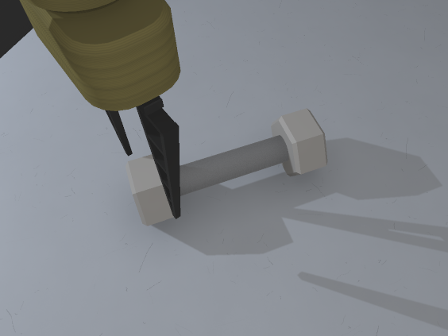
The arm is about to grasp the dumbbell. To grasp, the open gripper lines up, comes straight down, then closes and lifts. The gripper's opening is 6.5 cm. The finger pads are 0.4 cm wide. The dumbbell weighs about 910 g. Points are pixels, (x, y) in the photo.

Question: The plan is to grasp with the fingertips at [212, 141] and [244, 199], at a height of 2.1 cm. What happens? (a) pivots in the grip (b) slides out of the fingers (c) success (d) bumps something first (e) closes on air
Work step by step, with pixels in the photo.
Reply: Way in: clear.
The fingers overlap it by 1.7 cm from their tips.
Width at the pads: 2.3 cm
Once gripped, the pads press on it about 5° from head-on.
Weight: about 910 g
Center of mass: [229, 165], 0.1 cm horizontally from the middle of where it's gripped
The pads can hold that.
Answer: c
